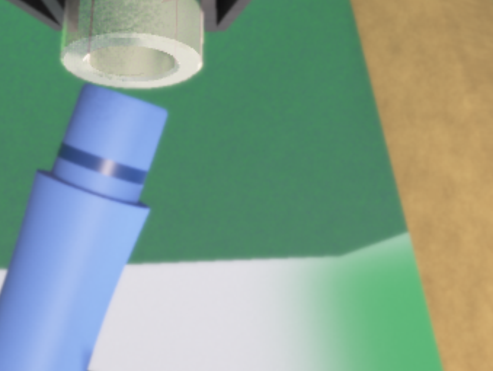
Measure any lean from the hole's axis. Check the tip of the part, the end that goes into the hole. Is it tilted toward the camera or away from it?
Toward the camera
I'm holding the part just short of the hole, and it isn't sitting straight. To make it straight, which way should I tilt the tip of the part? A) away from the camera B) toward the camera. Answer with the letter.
A
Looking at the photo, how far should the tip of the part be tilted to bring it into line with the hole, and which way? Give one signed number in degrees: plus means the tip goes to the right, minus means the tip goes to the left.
-16°
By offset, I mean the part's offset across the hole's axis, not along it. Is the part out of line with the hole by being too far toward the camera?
Yes
